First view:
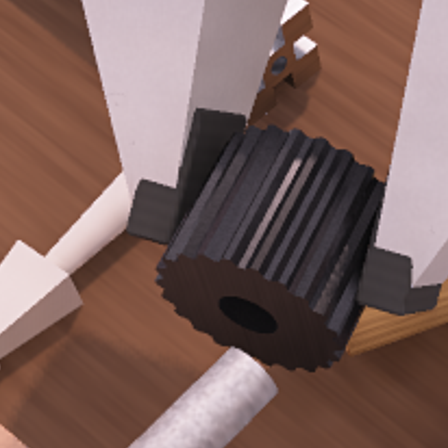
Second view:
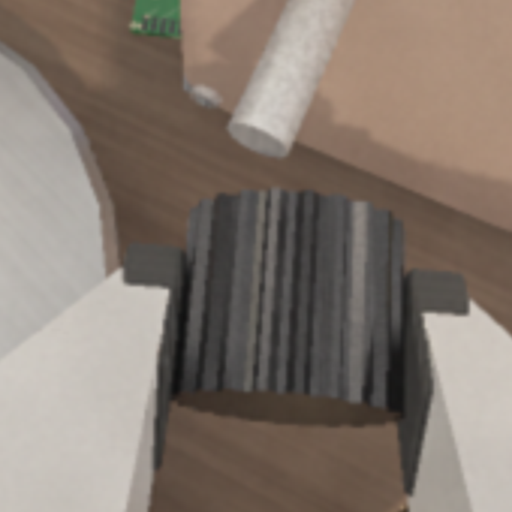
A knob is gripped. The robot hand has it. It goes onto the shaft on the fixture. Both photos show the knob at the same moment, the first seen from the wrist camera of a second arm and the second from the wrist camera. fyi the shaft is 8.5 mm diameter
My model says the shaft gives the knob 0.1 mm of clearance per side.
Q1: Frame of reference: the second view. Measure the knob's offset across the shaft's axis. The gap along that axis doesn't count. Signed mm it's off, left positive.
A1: -8.8 mm
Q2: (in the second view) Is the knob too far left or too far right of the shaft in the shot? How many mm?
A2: Right, 8.8 mm
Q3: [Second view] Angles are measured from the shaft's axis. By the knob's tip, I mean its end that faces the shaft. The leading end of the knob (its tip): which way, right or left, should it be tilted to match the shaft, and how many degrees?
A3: Right, 18.9°
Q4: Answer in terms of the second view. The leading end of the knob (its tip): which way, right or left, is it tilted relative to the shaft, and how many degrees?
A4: Left, 18.9°
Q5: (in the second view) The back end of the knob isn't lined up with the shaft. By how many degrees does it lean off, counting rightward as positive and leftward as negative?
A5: +18.9°
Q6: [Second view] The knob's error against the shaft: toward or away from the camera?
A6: Away
